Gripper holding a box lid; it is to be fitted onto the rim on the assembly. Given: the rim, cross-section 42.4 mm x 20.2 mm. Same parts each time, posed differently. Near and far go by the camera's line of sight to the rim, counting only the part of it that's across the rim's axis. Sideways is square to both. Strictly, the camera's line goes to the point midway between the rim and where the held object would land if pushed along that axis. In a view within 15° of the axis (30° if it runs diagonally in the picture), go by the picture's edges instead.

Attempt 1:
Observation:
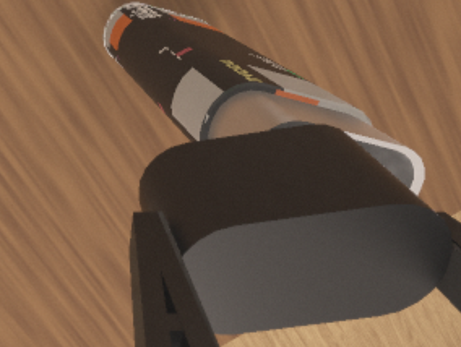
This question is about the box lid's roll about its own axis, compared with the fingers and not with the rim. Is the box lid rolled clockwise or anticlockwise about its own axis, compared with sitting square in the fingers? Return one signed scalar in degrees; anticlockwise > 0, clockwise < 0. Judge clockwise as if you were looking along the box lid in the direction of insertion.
+10
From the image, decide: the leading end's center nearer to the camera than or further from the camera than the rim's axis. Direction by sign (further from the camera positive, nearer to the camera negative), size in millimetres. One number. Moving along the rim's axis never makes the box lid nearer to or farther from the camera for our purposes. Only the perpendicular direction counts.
-18.0
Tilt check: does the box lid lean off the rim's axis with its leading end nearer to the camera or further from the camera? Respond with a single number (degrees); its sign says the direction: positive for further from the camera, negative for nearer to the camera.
+1
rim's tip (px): (335, 175)

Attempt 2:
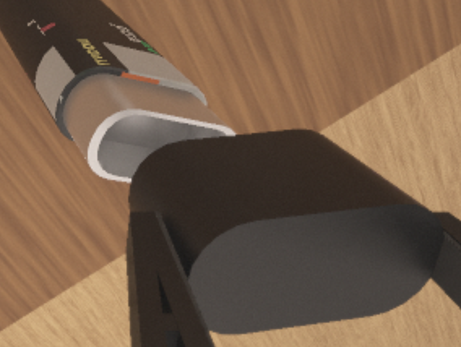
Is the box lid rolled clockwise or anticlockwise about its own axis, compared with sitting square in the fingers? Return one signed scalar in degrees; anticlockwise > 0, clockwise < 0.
+2
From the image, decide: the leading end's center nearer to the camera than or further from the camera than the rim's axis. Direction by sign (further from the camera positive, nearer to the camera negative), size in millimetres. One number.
-5.0
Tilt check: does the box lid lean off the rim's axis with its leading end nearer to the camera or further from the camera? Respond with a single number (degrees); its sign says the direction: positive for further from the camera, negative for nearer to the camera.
+7
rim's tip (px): (166, 152)

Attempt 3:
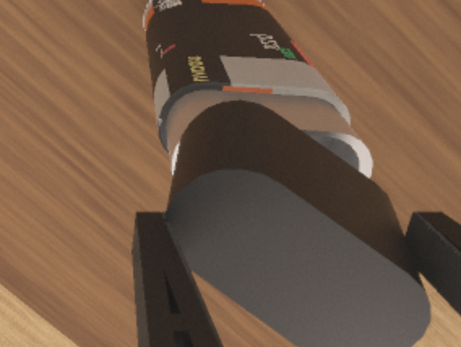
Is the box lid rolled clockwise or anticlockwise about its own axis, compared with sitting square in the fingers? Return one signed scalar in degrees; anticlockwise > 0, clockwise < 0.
-31
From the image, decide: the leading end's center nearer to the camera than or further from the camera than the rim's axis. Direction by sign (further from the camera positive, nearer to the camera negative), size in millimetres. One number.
-2.0
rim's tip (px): (269, 168)

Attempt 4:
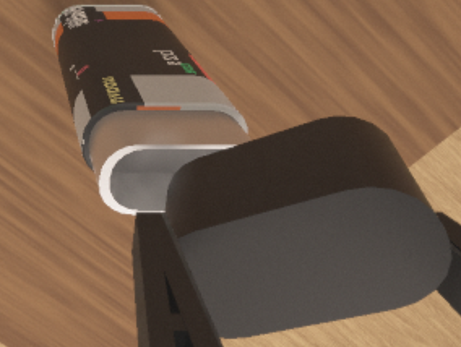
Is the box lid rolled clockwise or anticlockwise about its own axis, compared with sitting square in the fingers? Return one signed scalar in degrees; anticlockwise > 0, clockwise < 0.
+29
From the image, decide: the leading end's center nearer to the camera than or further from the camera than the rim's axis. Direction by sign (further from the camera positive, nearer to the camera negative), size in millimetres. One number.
-3.4
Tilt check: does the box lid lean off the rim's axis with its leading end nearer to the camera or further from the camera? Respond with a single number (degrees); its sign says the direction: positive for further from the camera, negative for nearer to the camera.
+12
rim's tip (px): (184, 180)

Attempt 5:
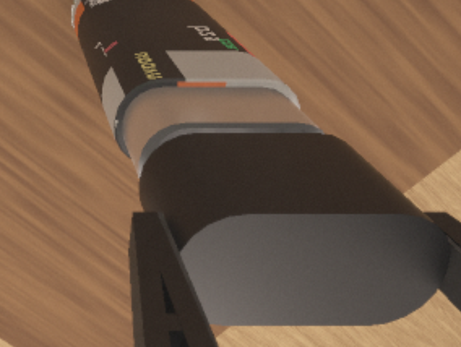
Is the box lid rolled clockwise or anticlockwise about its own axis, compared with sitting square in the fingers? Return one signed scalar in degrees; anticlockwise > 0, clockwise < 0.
0
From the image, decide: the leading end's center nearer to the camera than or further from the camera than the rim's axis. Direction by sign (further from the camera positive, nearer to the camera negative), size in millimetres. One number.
0.0
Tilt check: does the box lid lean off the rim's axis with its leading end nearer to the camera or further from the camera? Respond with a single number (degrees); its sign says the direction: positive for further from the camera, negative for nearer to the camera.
0
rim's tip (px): (234, 163)

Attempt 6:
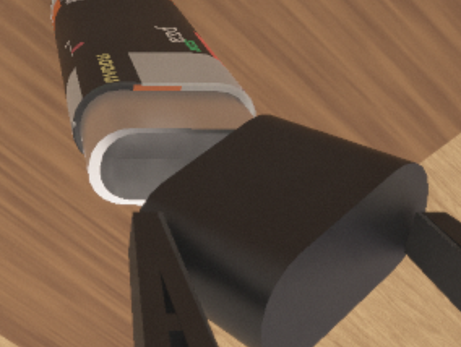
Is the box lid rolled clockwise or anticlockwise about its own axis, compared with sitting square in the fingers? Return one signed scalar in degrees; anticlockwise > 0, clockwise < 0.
+20
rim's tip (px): (182, 168)

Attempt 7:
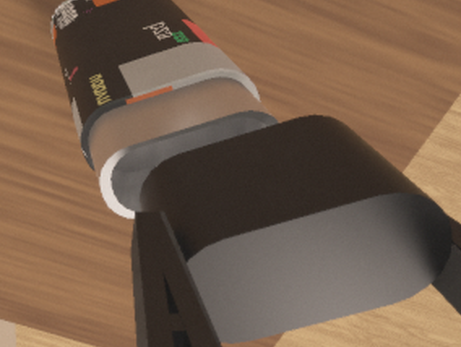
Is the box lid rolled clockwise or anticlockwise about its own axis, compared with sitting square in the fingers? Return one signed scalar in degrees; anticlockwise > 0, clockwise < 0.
+20
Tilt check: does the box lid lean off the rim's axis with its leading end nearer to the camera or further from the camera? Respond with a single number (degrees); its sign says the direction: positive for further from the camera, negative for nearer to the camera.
0
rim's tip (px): (192, 167)

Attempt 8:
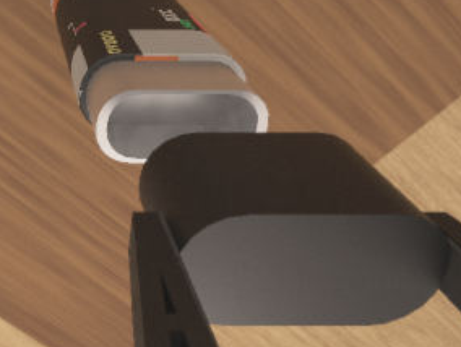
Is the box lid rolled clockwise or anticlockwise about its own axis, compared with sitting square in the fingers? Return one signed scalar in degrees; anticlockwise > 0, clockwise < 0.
0
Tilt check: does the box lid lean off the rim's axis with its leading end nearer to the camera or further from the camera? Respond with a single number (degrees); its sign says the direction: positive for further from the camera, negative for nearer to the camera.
0
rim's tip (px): (181, 127)
